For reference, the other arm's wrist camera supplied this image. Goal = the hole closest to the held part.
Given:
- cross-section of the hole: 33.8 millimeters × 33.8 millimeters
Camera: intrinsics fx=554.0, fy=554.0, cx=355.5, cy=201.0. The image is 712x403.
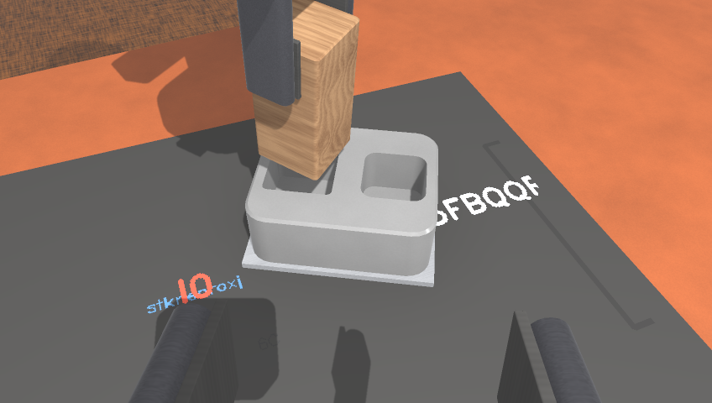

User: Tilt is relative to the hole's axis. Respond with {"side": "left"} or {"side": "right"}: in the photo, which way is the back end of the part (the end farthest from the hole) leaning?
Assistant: {"side": "right"}
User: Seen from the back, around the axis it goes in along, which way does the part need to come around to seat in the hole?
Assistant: Counterclockwise
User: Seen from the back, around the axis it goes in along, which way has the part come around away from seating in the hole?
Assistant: Clockwise
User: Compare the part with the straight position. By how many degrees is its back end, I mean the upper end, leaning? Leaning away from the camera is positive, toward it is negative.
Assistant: -5°
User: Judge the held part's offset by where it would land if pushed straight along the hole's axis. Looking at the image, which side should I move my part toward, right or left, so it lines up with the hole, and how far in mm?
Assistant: Left, 2 mm
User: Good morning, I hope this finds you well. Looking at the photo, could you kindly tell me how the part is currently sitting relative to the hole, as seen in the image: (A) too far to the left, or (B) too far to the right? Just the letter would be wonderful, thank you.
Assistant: B
